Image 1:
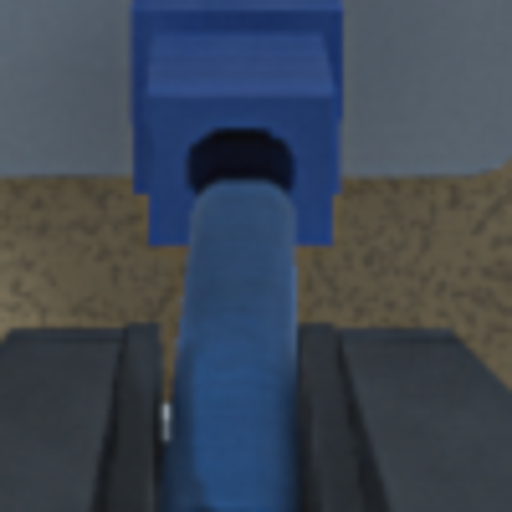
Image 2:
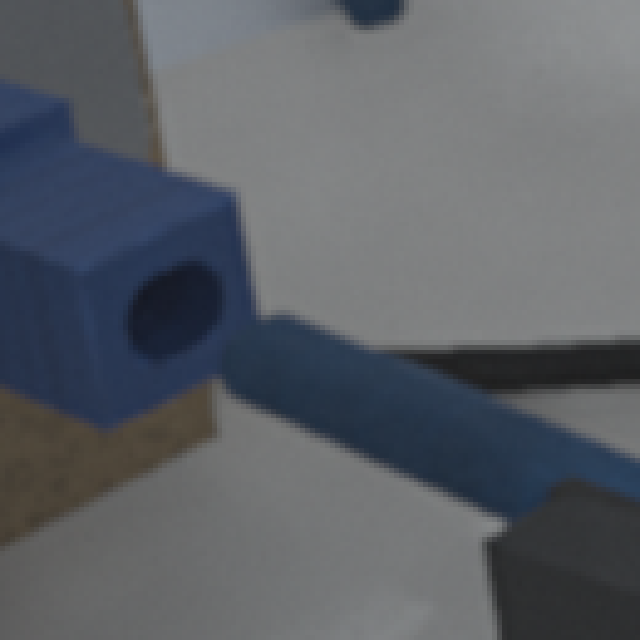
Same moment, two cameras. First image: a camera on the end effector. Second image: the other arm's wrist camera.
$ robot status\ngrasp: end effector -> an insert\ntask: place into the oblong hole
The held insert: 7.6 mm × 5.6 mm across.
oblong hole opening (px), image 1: (240, 170)
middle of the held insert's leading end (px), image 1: (243, 216)
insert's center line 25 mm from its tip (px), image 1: (238, 331)
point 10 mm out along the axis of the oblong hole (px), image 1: (243, 205)
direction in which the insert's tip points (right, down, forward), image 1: [0.03, -0.38, 0.92]
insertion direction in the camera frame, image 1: [0.00, -0.36, 0.93]
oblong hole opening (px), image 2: (176, 312)
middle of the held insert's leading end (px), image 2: (261, 356)
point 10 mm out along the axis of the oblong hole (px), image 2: (265, 345)
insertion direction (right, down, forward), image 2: [-0.62, -0.16, 0.77]
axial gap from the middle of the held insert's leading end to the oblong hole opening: 9 mm
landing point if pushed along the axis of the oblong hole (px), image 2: (179, 325)
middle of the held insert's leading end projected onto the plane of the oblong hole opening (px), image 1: (241, 183)
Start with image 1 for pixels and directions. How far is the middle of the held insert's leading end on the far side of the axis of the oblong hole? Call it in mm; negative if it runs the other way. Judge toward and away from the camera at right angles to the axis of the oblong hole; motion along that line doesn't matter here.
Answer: 1
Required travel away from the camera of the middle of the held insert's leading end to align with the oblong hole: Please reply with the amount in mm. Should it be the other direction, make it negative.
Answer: -1
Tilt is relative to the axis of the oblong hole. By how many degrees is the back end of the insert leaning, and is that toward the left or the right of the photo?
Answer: 1.9°, toward the left.
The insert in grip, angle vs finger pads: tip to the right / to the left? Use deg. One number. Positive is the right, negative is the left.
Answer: 1.8
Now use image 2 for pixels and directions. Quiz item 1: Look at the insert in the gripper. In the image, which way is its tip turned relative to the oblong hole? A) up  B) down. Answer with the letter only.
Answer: A
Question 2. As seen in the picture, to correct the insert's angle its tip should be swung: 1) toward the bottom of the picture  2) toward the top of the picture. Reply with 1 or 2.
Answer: 1
